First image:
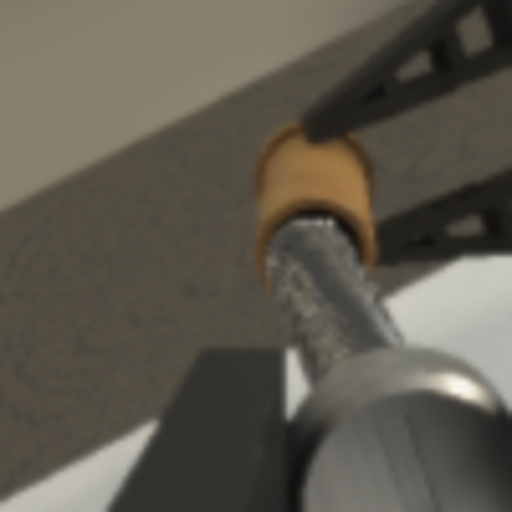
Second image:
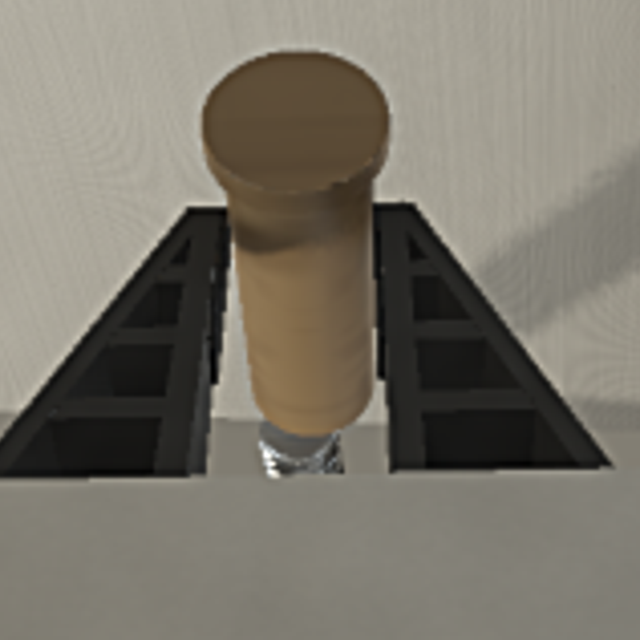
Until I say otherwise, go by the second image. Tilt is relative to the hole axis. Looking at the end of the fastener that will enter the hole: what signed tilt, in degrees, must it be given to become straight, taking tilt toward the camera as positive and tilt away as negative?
6.4°
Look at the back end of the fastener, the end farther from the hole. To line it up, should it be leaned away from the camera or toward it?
Away
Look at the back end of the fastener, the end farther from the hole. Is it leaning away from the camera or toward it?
Toward it
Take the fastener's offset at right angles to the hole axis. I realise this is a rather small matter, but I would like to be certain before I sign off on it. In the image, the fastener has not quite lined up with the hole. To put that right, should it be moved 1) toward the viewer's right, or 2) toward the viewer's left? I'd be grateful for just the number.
1
